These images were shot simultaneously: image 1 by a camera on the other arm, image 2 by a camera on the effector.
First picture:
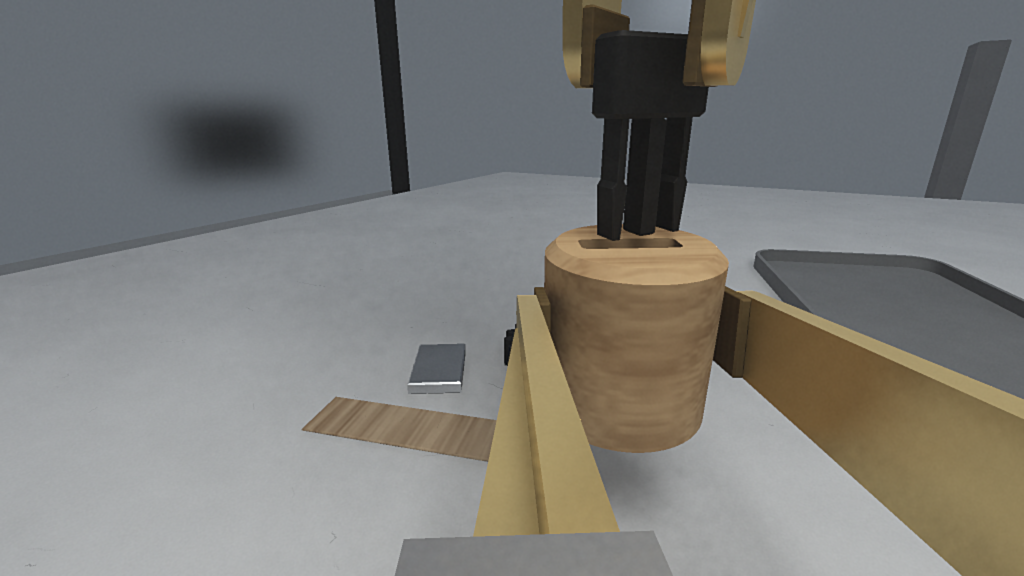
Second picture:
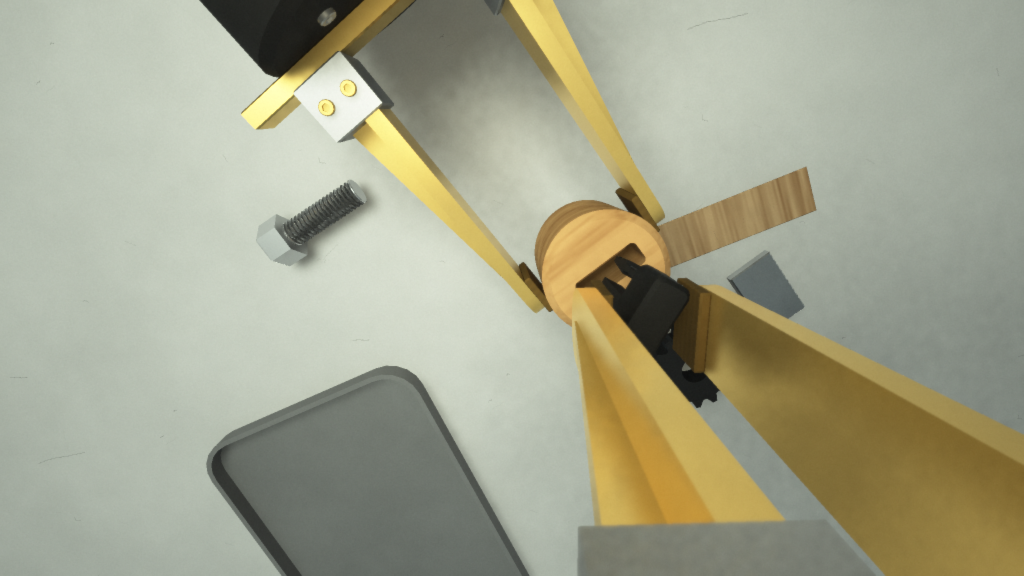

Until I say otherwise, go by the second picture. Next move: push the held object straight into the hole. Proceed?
Not yet. Turn the held object 24° clockwise, as seen from its rear end. Move the held object 4.0 mm toward the top of the picture. Then guide it straight in.
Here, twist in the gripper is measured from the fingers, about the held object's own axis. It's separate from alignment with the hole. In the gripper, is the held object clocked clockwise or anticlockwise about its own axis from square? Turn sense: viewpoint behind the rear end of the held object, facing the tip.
Clockwise
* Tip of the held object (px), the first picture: x=638, y=232
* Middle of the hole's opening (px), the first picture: x=629, y=243
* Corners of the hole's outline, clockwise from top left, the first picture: x=576, y=239, x=673, y=237, x=685, y=247, x=582, y=249
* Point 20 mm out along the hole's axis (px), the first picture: x=637, y=152
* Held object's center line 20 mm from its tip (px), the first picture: x=646, y=142
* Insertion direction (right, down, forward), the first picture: [0.01, 0.93, 0.37]
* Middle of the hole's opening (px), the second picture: x=610, y=273
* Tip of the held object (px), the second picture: x=609, y=286
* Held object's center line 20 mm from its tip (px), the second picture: x=625, y=305
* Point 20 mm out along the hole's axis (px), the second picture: x=626, y=289
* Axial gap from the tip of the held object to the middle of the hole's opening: 1.7 mm
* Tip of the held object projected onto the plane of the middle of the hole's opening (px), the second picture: x=608, y=285
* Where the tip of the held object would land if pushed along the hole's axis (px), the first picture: x=637, y=239
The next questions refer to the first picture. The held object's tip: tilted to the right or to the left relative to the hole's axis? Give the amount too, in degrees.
0°
